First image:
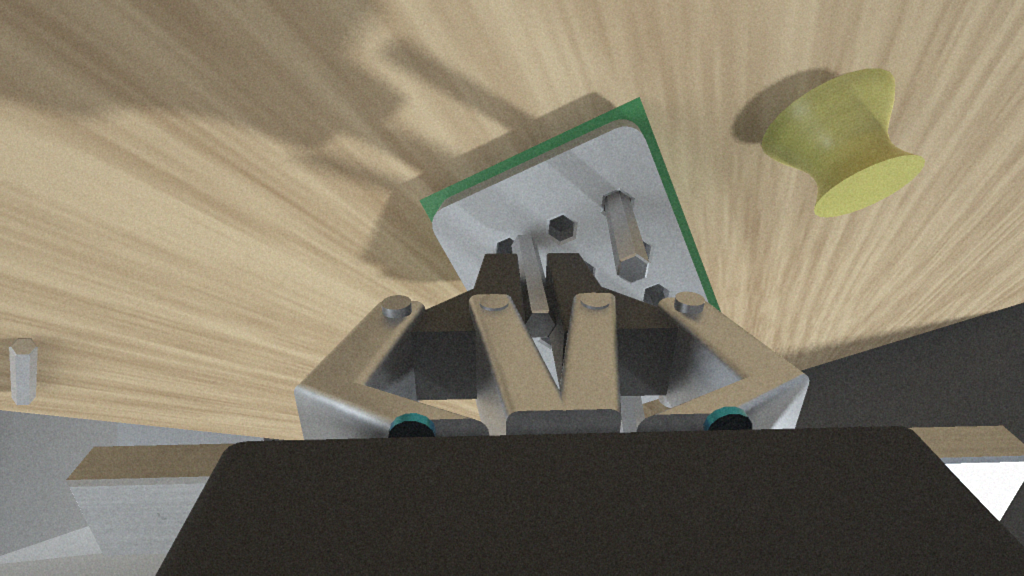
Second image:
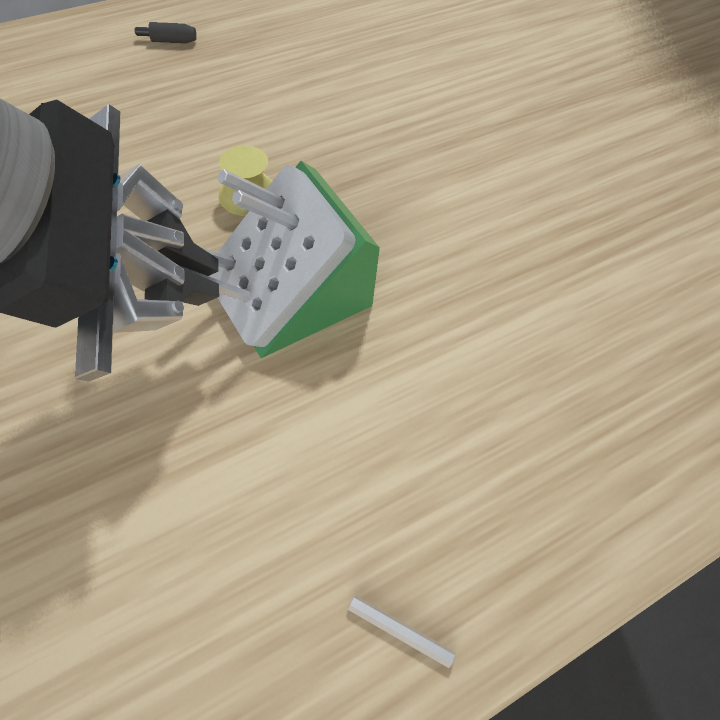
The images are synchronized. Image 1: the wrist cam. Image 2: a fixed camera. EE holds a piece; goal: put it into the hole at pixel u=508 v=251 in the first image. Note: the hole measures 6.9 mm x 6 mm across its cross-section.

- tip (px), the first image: [524, 244]
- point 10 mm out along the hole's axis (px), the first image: [504, 268]
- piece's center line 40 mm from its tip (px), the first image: [538, 318]
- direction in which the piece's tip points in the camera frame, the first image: [-0.04, -0.39, 0.92]
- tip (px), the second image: [247, 296]
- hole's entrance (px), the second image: [255, 303]
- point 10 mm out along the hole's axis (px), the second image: [240, 300]
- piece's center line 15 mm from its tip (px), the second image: [222, 287]
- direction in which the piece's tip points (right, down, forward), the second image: [0.62, 0.19, 0.76]
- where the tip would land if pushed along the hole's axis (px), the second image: [250, 297]
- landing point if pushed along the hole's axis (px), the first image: [524, 241]
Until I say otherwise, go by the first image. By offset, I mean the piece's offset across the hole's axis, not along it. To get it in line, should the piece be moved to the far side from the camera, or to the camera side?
To the far side from the camera, 3.5 mm.
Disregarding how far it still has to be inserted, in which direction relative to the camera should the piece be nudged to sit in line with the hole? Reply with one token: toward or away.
away
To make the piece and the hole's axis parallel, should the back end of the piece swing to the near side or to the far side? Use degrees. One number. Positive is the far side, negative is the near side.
5.0
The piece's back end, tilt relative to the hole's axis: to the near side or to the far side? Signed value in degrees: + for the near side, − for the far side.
5.0
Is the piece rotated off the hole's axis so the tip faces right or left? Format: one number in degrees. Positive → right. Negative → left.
-6.7
